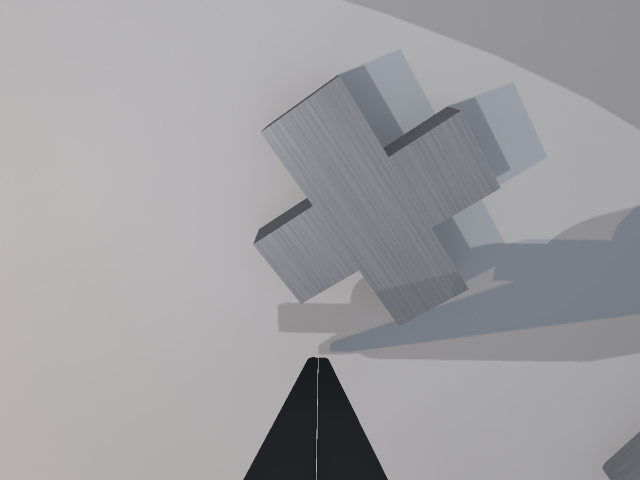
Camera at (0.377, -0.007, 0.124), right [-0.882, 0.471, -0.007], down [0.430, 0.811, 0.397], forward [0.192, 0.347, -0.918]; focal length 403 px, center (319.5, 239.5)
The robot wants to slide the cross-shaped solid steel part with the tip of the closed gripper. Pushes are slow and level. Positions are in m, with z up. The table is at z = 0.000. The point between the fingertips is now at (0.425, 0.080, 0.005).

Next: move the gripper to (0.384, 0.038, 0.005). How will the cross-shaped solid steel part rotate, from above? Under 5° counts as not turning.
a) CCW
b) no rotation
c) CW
b
